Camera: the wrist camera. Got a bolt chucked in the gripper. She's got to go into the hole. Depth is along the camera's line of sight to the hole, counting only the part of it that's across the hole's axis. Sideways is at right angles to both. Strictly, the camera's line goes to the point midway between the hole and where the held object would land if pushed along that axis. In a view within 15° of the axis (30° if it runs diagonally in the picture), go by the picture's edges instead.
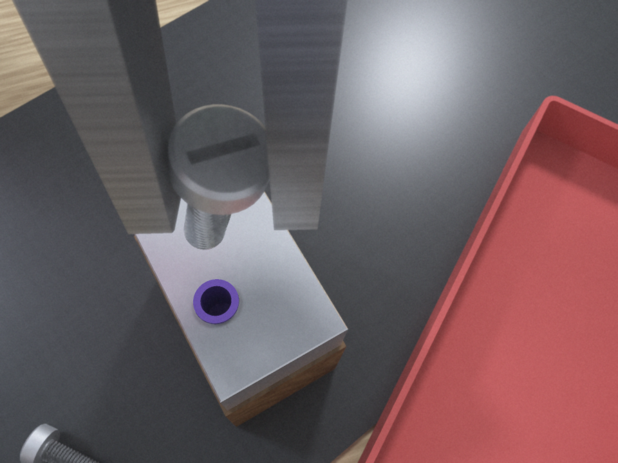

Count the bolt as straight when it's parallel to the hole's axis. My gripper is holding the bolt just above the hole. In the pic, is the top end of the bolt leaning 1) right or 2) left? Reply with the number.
1
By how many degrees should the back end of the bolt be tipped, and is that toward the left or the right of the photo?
10°, toward the left.
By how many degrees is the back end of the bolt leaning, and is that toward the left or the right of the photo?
10°, toward the right.
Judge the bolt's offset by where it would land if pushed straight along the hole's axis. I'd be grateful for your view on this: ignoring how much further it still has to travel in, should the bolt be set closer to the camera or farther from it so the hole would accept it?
farther
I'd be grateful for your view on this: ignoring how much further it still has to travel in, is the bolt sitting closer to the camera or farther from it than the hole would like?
closer
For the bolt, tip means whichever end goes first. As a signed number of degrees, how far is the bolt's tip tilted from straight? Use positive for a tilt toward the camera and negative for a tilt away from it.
-6°
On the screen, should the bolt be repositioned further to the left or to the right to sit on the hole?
It should be repositioned further to the left.
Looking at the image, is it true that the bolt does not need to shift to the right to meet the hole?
Yes
